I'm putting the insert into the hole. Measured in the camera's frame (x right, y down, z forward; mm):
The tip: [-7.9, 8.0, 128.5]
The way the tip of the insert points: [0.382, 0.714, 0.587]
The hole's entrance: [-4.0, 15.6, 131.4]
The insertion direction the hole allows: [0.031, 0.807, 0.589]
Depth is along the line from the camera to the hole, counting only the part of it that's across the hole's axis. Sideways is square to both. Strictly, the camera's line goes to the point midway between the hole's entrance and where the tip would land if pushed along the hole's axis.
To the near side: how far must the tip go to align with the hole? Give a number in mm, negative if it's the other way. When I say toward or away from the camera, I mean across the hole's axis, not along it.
2.5

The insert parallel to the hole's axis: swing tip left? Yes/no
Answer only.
yes

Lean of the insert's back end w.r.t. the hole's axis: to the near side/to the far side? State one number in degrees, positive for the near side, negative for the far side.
1

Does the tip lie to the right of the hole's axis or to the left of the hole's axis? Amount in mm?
3.4 mm left
